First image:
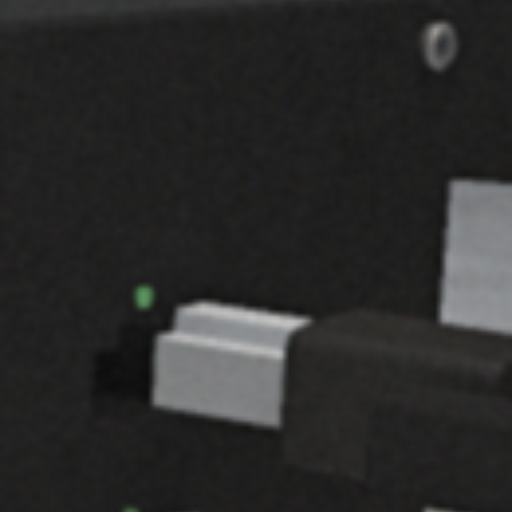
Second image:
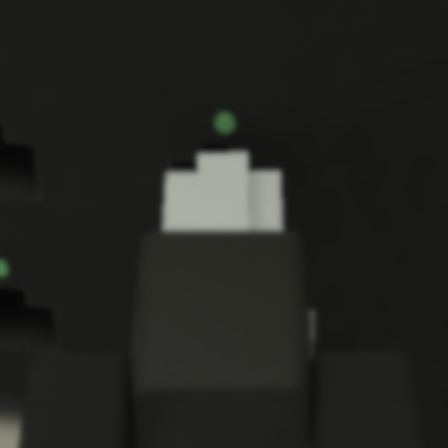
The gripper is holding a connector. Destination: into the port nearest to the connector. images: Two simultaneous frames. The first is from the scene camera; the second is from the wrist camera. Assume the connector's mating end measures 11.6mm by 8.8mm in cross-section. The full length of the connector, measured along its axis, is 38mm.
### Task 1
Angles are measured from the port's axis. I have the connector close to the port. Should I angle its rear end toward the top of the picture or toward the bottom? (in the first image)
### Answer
Bottom

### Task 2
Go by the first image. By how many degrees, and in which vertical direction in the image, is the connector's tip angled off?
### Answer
3.6° down

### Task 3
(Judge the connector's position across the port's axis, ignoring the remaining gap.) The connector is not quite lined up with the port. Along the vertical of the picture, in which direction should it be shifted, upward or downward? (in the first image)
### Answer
Downward

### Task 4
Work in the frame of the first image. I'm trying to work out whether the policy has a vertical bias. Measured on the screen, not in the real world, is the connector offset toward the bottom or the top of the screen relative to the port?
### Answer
Top

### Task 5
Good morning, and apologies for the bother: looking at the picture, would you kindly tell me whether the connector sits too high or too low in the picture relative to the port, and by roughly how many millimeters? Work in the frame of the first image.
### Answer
Too high, by 3 mm

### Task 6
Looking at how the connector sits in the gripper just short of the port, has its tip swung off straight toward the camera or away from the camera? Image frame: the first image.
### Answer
Its tip has swung 11.0° toward the camera.

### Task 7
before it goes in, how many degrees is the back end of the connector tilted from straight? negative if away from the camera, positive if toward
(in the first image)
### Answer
-11.0°
